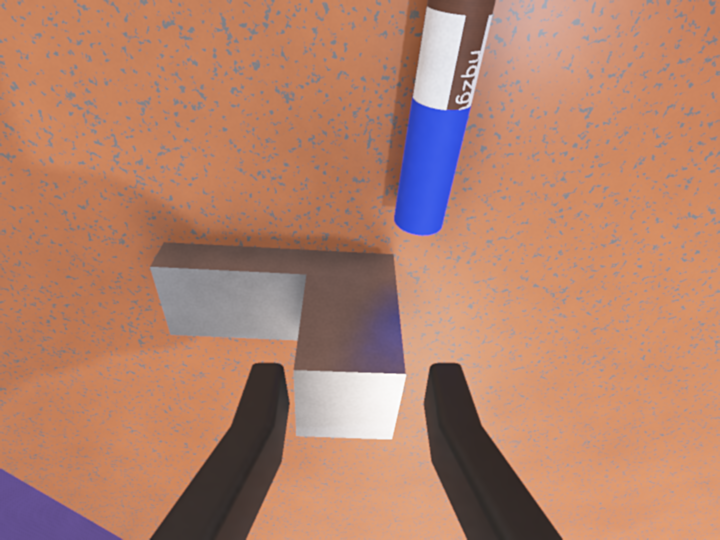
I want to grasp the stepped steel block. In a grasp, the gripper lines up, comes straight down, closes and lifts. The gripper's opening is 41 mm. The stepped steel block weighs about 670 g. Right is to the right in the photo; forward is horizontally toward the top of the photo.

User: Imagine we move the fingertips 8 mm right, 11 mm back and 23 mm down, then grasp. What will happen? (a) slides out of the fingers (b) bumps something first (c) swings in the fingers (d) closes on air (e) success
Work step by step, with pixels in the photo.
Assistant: Open fingertips: (320, 348) and (437, 348)
Their height above the table: 30 mm
Way in: a finger hits the stepped steel block at (316, 427).
Answer: b

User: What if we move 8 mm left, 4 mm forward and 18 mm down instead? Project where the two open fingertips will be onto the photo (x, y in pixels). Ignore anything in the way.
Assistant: (266, 331) and (394, 331)

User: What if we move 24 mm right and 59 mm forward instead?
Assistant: (372, 217) and (568, 217)

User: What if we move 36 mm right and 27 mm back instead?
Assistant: (404, 434) and (527, 434)

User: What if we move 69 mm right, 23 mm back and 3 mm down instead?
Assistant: (501, 420) and (623, 419)

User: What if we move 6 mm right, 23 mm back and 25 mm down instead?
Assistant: (317, 365) and (428, 365)

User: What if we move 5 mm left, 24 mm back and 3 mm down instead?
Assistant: (280, 422) and (402, 422)

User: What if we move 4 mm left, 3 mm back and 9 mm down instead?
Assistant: (279, 367) and (409, 367)
